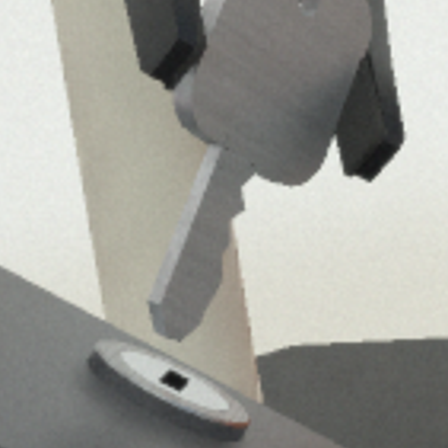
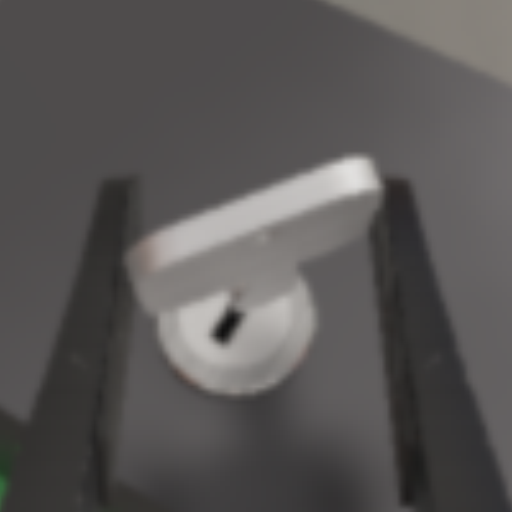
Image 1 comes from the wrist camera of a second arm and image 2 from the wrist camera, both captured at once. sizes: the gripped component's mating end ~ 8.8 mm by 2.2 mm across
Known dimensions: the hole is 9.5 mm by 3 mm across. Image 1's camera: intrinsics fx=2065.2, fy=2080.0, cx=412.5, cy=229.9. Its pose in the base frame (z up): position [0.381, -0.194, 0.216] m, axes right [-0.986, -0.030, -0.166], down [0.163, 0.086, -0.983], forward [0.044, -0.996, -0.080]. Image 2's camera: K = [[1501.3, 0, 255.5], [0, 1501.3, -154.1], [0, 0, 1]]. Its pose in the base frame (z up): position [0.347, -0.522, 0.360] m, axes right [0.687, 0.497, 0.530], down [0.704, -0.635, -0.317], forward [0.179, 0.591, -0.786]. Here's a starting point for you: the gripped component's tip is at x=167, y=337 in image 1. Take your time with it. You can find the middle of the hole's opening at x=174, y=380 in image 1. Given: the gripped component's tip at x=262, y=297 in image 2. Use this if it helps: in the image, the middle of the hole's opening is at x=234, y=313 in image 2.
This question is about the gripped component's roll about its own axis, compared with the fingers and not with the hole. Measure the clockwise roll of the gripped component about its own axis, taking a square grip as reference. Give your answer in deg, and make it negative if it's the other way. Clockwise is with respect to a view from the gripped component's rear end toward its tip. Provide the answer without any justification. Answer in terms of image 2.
-21

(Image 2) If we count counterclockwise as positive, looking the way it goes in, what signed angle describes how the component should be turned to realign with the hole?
39°

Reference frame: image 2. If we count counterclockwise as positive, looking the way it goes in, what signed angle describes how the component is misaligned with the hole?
-39°

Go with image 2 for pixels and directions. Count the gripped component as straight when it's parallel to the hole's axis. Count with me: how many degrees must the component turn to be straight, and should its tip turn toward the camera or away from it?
17 degrees, toward the camera.

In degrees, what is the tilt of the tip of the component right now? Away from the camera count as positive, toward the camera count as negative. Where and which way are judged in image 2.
+17°

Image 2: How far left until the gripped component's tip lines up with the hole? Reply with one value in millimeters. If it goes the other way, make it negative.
3.6

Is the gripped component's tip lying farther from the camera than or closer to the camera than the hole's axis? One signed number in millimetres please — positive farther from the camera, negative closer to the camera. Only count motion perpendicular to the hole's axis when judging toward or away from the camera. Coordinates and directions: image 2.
-0.1

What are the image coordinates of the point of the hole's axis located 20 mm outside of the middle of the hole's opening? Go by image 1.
x=249, y=237

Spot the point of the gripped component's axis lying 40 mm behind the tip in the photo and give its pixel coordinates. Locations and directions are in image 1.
x=284, y=38

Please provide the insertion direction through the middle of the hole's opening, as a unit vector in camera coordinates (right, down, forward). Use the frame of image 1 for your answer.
[-0.47, 0.88, 0.09]

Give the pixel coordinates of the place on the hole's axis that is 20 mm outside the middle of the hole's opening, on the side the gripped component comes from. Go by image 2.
x=233, y=240

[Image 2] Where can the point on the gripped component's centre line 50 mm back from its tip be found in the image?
x=253, y=214

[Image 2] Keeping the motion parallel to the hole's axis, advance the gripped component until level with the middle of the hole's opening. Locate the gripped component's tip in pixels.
x=261, y=314

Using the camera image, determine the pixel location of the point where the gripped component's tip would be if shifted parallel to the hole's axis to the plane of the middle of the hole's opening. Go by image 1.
x=149, y=370

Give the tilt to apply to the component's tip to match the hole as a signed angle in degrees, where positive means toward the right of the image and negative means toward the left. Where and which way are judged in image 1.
-6°

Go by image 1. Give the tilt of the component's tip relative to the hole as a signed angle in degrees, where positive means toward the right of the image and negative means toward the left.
+6°
